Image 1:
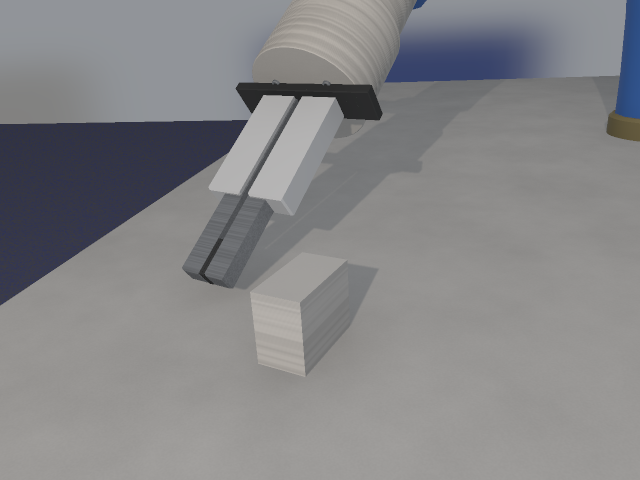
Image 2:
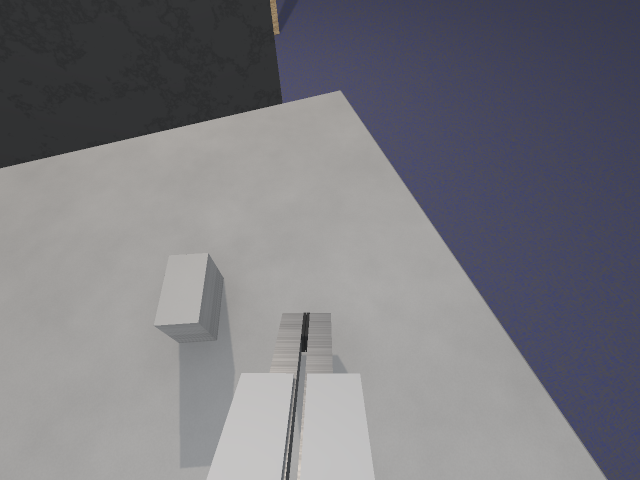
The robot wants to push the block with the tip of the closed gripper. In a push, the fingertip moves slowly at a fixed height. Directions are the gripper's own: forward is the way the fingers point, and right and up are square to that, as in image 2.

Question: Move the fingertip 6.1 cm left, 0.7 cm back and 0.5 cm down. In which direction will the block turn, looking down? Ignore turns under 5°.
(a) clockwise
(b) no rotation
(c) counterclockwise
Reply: a

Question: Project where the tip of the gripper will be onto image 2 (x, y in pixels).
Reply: [194, 335]

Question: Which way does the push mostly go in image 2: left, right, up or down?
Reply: left

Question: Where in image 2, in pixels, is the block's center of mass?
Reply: [193, 298]
